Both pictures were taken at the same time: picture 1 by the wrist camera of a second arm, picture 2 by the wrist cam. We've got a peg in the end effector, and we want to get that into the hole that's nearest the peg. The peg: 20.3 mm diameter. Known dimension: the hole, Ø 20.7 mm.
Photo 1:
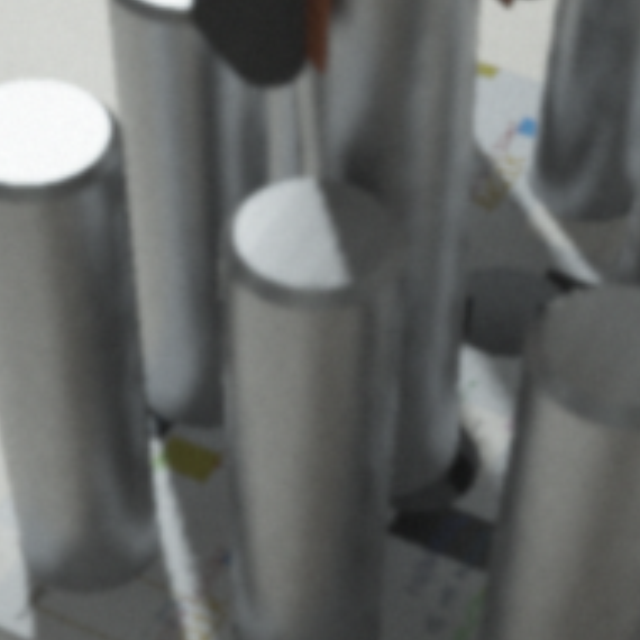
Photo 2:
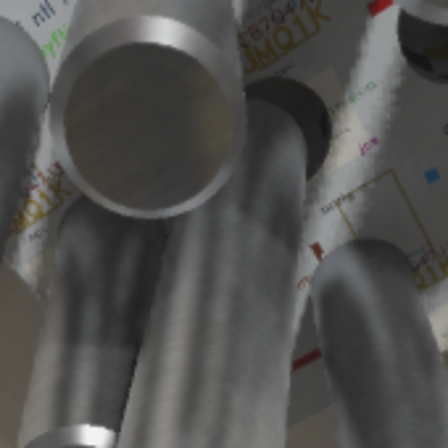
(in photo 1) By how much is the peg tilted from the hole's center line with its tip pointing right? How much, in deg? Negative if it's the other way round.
+3

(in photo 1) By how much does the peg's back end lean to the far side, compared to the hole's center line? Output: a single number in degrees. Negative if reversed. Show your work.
Tip at (387, 443)
50 mm back along its center line: (385, 214)
If it were straight, that would be at (408, 171)
The difference has a component of 40.9 px to the near side
At about 5.52 px/mm, that's 40.9 / 5.52 = 7.4 mm
Its back end leans asin(7.4 / 50) = 9° that way, so its tip points to the far side
So: -9

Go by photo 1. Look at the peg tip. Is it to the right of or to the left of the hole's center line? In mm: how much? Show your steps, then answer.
Tip at (387, 443), hole at (412, 458)
Gap along the axis ≈ 6.0 mm
Pushed straight in, it lands at (385, 470)
Its miss has a component of 26.0 px left
Scale that way ≈ 6.67 px/mm
Offset = 26.0 / 6.67 = 3.9 mm
So: 3.9 mm left

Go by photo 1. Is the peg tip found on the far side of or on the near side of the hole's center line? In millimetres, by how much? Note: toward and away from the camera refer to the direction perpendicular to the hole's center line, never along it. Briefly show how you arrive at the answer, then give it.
Photo 1: tip at (387, 443), hole at (412, 458)
Photo 2: tip at (248, 151), hole at (273, 138)
Let g be the gap along the axis, d the offset away from photo 1's camera, and s the offset to the right in photo 1
s ≈ -3.9 mm
In photo 1 it looks 2.0 mm out along the axis: 0.66 g + 0.75 d + 0.01 s = 2.0
In photo 2 it looks 1.2 mm out along the axis: 0.38 g - 0.62 d + 0.69 s = 1.2
Solving: g = 6.0 mm, d = -2.6 mm
So: 2.6 mm to the near side
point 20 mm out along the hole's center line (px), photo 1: (421, 364)
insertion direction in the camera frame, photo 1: [-0.01, 0.56, 0.83]
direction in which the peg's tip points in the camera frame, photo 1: [0.05, 0.44, 0.90]
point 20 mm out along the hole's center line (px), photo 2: (281, 187)
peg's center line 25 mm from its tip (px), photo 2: (235, 232)
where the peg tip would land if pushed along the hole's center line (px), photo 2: (246, 137)

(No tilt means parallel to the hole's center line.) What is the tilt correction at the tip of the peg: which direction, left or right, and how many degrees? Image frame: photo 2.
Left, 8°
